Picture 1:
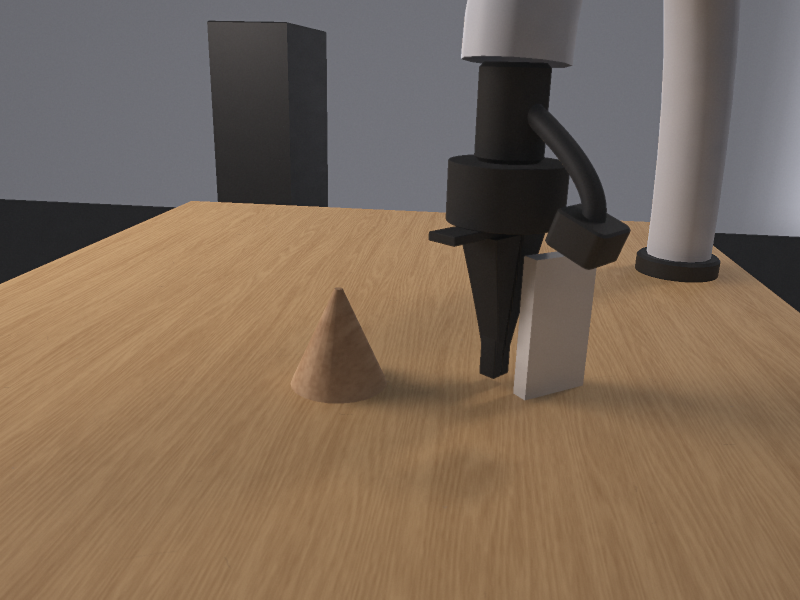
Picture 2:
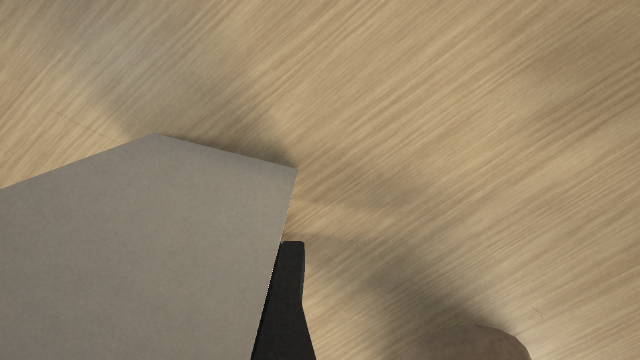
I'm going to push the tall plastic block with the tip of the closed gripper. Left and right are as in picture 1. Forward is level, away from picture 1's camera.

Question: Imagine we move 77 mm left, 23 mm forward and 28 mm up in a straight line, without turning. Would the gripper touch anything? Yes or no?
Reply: No
